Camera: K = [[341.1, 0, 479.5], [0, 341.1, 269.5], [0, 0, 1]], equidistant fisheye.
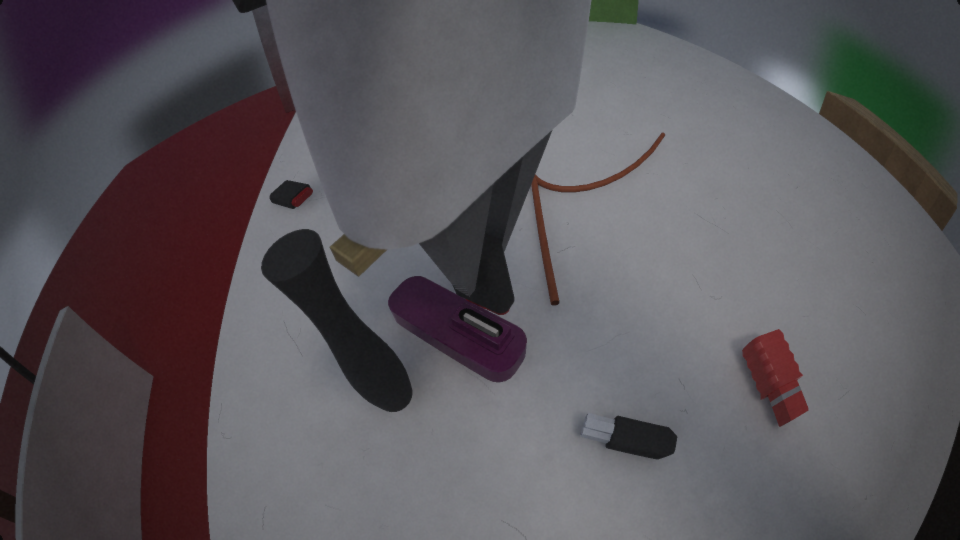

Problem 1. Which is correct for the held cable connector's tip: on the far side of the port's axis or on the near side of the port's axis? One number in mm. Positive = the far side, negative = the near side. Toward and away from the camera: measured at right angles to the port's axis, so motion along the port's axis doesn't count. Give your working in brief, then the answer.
Leading end at x=486, y=302, port at x=480, y=322
Gap along the axis ≈ 12.9 mm
Pushed straight in, it lands at x=488, y=315
Its miss has a component of 5.6 px to the far side
Scale that way ≈ 1.59 px/mm
Offset = 5.6 / 1.59 = 3.5 mm
Answer: 3.5

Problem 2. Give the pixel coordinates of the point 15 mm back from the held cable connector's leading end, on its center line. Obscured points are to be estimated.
x=480, y=284

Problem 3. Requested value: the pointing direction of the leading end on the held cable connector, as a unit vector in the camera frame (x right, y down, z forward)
[0.21, 0.64, 0.74]

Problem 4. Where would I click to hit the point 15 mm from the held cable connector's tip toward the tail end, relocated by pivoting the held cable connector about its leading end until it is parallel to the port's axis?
x=484, y=283

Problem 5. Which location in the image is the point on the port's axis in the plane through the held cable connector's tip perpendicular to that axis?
x=478, y=308
